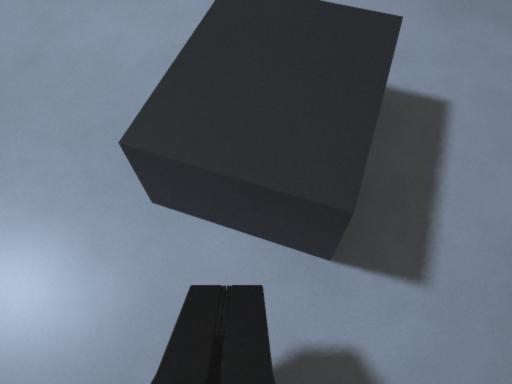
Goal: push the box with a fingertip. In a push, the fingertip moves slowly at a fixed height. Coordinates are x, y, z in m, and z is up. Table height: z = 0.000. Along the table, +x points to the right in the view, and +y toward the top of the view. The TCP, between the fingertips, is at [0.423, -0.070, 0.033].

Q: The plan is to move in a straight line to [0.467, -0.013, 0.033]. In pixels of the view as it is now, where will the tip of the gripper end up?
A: [351, 159]

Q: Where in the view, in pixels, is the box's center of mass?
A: [275, 111]

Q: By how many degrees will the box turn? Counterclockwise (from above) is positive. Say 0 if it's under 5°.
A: 25

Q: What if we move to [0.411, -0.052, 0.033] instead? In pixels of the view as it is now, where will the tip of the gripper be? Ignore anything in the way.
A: [192, 259]

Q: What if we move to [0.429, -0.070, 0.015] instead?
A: [252, 328]

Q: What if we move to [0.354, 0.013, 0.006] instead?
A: [96, 149]

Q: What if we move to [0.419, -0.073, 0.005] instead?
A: [224, 343]
